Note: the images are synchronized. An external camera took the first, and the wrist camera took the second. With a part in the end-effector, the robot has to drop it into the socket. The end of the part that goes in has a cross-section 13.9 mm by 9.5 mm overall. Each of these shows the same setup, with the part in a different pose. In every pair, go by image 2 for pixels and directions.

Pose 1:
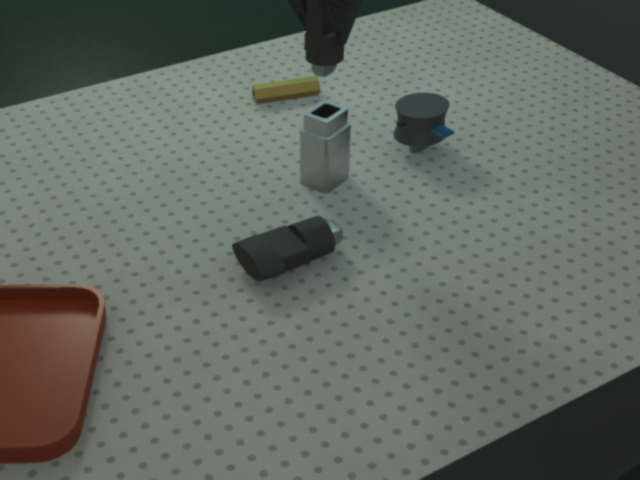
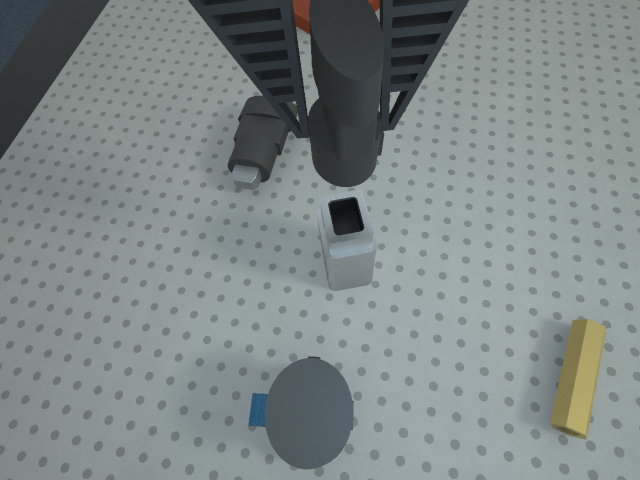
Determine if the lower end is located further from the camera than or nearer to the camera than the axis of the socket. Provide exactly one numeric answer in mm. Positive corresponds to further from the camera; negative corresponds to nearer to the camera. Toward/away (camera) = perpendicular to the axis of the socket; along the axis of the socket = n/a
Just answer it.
2.7
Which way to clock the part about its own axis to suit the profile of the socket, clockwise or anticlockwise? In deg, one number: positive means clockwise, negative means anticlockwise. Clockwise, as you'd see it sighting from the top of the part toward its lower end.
2.3
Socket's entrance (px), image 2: [345, 215]
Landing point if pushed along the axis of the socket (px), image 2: [344, 210]
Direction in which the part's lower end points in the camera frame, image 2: [0.05, 0.41, 0.91]

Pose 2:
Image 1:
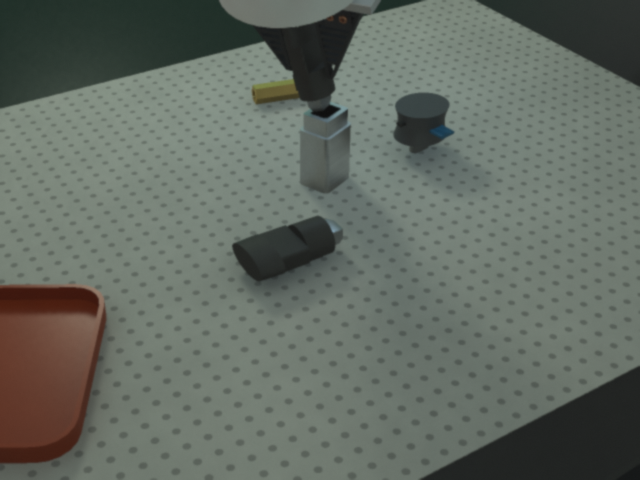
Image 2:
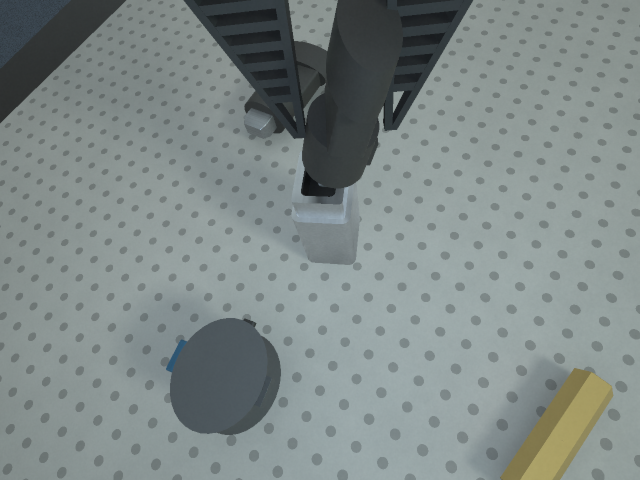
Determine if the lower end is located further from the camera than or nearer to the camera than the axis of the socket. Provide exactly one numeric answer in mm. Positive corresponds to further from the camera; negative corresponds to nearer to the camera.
-1.1
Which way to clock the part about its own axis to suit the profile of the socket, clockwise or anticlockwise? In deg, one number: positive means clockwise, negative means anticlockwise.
8.9
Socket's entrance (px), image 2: [320, 176]
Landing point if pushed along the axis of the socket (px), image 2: [329, 176]
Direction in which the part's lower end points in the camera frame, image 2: [-0.13, 0.46, 0.88]

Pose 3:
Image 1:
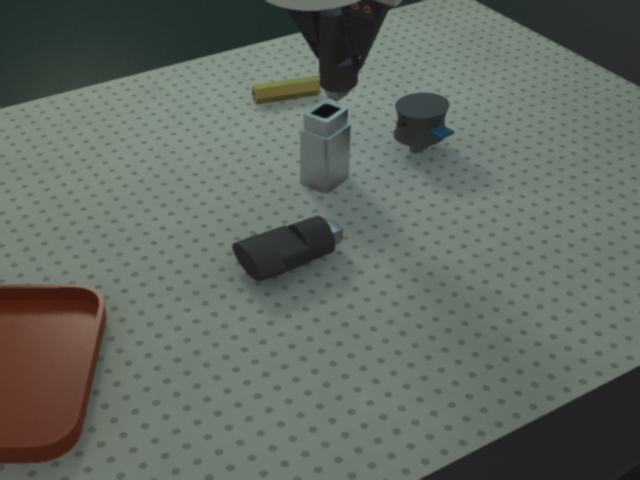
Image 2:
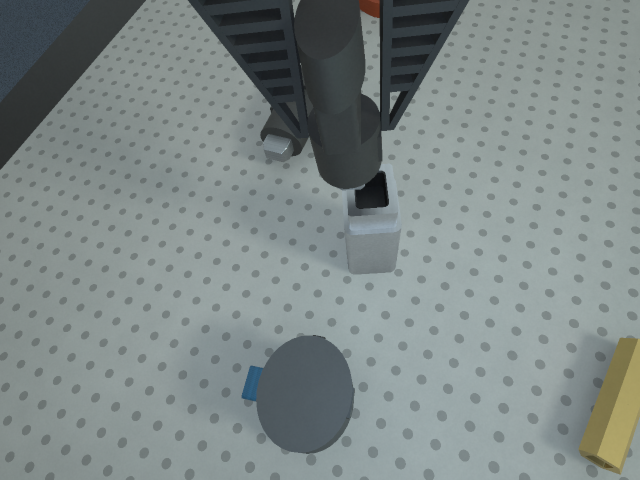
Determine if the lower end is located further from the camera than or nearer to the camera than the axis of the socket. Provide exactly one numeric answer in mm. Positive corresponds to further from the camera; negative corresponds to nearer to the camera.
-2.8
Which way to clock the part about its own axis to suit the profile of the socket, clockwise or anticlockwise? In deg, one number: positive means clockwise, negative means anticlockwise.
-3.7
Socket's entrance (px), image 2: [370, 189]
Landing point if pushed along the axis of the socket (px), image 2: [353, 196]
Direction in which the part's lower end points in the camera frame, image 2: [0.16, 0.51, 0.84]
